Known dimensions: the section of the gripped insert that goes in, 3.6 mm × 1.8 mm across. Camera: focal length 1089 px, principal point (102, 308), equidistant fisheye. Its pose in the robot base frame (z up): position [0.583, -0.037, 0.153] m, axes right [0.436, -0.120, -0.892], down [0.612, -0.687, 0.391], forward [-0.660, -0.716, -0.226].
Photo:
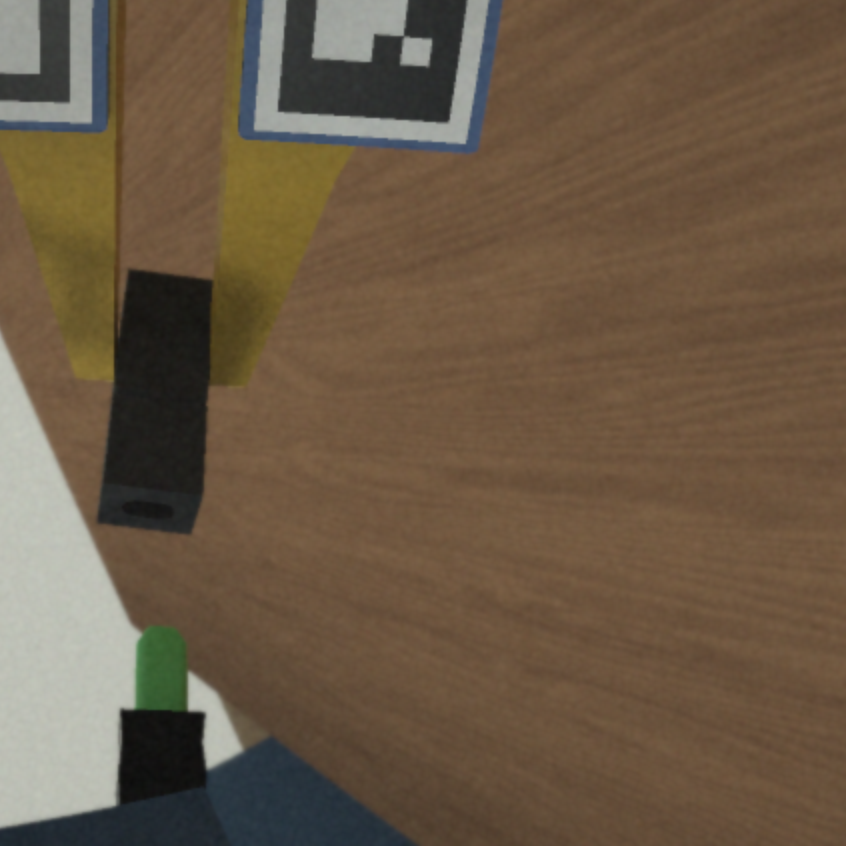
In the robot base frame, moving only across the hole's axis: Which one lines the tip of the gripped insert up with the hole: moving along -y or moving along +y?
-y

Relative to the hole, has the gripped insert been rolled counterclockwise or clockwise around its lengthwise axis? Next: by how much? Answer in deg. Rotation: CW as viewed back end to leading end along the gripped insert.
4° counterclockwise

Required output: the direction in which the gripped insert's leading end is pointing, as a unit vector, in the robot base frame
[-0.88, -0.16, -0.45]

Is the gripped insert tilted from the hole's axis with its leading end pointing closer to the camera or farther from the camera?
Farther

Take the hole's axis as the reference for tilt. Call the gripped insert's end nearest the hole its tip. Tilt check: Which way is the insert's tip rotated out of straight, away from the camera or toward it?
The tip is rotated 10° away from the camera.

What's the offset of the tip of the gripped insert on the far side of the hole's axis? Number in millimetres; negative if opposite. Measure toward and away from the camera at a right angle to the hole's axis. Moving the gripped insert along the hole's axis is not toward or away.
-1.8

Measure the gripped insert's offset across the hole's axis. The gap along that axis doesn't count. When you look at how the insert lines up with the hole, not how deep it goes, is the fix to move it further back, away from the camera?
Yes

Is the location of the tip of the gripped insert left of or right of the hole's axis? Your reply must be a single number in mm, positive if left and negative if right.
-1.7

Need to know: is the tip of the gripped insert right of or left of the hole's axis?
Right

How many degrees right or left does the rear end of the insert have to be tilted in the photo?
3° left.

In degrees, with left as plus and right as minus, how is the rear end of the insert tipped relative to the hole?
-3°

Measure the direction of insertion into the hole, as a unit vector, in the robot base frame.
[-0.85, 0.00, -0.53]

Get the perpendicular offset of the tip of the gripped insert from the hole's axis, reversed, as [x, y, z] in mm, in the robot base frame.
[-1.0, -1.5, 1.6]
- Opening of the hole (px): (148, 510)
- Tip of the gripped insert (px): (161, 631)
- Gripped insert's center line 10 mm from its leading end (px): (160, 752)

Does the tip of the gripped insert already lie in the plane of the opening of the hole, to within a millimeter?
No
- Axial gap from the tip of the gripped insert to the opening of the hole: 11.3 mm
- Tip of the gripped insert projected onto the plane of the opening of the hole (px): (171, 499)
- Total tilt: 10°
